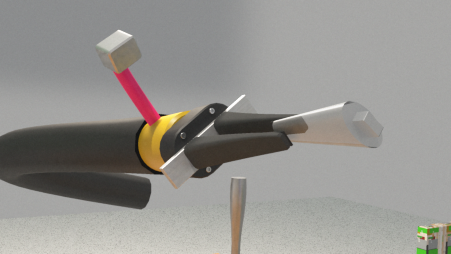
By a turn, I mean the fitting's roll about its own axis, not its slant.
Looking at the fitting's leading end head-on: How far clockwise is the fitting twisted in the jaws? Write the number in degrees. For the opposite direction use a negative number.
-14.7
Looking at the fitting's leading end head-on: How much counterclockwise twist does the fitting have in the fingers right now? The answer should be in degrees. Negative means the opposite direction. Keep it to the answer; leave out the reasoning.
14.7
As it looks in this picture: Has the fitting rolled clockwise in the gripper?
no
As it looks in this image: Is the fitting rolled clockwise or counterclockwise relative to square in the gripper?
counterclockwise
